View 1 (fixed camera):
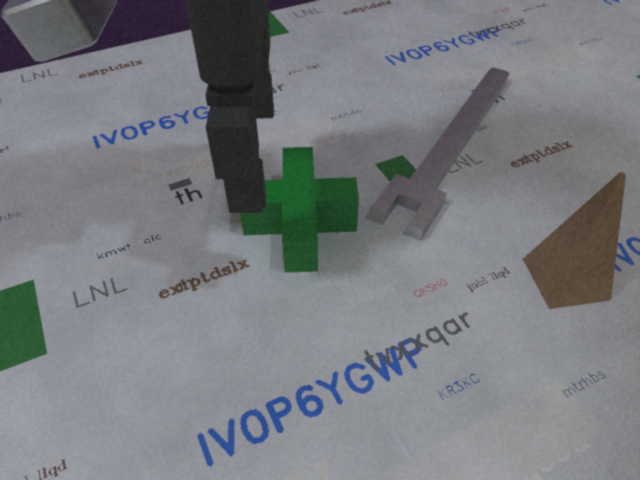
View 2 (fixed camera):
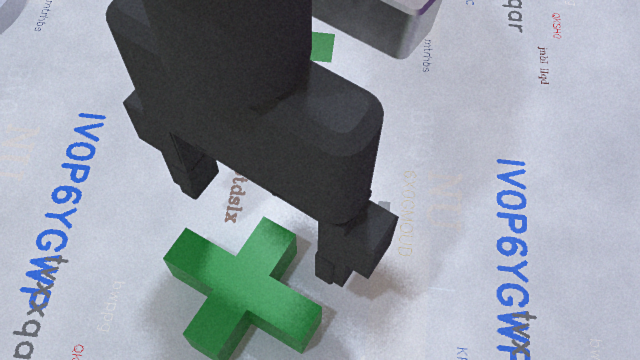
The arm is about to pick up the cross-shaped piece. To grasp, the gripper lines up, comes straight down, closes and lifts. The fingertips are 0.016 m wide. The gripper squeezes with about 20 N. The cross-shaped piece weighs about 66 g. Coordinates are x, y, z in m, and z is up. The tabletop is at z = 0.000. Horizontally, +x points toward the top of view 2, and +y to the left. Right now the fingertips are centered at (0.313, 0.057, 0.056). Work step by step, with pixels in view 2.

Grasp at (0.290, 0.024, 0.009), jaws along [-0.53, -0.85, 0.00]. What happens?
Open fingertips: (279, 264) and (389, 330)
Their height above the table: 0.009 m
Way in: a finger hits the cross-shaped piece at (286, 238).
Answer: A finger hits the cross-shaped piece on the way in.
